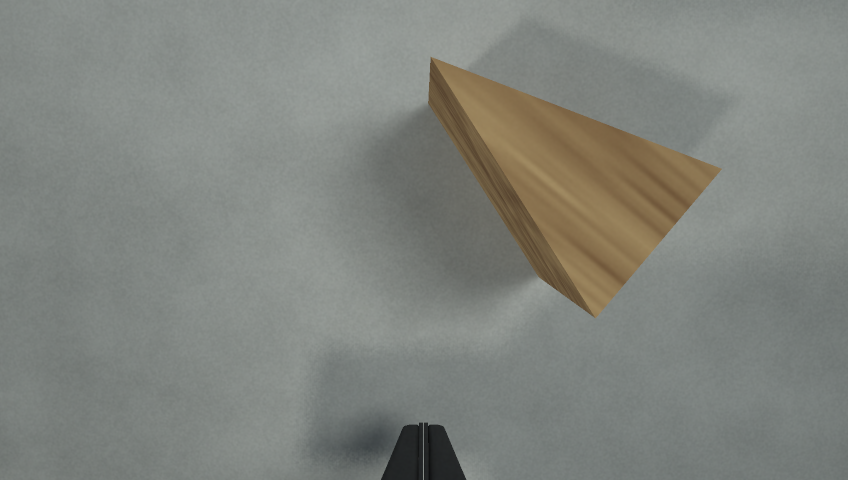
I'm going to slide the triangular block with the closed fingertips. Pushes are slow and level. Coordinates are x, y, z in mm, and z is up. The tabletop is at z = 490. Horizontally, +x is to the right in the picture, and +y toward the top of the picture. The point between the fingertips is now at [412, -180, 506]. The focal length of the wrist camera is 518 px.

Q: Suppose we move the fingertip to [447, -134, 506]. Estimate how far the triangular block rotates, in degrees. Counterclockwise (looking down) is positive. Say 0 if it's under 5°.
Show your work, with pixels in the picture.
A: The push goes from [423, 434] to [589, 220].
In the picture, it goes mostly up.
The center of mass is at [551, 185]. Projected to the push's height, it's at [545, 185].
The push's line passes right of the center of mass.
Pushing up, right of the center of mass, turns it counterclockwise.
Answer: 38
